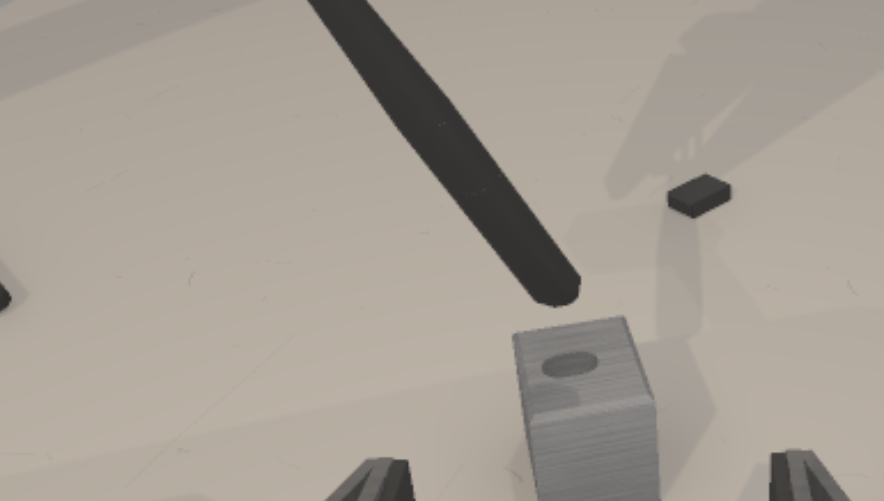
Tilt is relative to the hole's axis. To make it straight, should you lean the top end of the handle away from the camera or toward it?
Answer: away

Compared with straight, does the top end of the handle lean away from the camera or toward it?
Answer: toward

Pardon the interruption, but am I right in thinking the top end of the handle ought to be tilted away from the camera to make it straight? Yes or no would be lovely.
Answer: Yes

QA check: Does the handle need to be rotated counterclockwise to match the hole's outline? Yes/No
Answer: Yes

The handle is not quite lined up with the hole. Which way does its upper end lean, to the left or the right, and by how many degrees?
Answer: To the left, 25.7°

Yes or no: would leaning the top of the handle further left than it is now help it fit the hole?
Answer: no

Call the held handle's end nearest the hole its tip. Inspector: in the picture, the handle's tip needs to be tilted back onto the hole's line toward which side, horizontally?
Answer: Left

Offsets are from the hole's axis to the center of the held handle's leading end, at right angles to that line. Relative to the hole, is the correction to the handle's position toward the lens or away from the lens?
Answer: Away from the lens

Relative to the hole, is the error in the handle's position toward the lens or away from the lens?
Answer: Toward the lens

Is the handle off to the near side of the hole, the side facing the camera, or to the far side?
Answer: near
